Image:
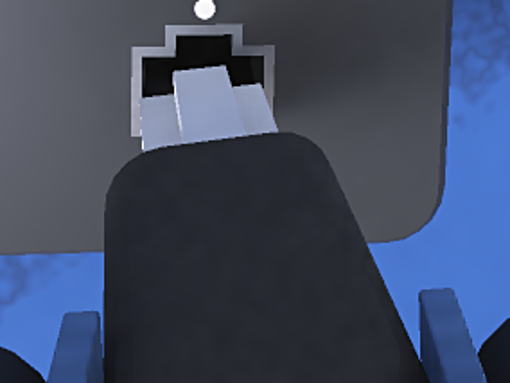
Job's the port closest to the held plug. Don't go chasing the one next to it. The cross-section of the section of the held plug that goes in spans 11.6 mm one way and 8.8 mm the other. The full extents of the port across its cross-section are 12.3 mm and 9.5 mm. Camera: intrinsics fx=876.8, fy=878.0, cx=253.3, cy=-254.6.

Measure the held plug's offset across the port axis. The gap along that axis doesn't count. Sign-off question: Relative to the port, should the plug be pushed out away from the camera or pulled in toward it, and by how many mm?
In toward the camera, 0.9 mm
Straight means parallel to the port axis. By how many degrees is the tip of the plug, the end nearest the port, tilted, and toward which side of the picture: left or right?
4° to the left
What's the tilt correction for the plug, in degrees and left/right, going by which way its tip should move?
4° right
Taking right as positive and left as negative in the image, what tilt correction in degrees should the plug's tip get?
4°
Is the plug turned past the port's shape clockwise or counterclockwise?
counterclockwise
